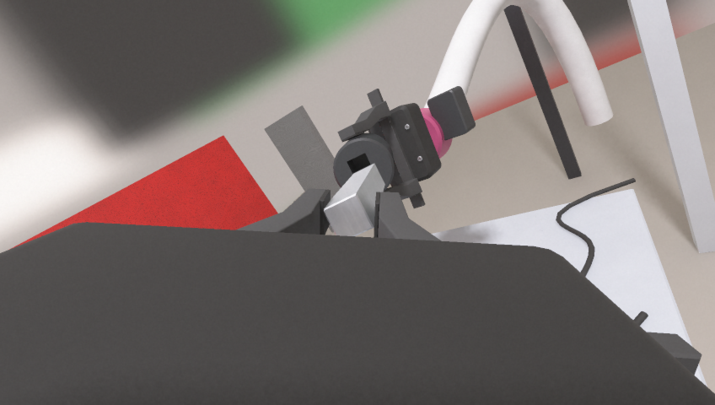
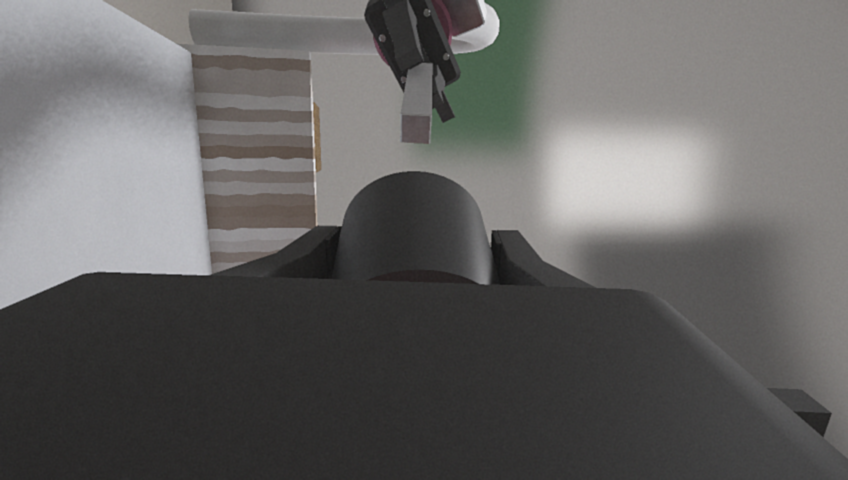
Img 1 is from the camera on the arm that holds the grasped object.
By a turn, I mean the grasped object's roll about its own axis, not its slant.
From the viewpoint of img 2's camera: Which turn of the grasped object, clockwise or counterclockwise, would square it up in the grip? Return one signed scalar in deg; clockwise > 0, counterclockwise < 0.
-29
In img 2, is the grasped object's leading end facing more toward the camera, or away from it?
Toward
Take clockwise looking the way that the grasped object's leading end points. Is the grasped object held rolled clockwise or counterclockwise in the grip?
Counterclockwise
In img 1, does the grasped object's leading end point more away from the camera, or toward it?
Away
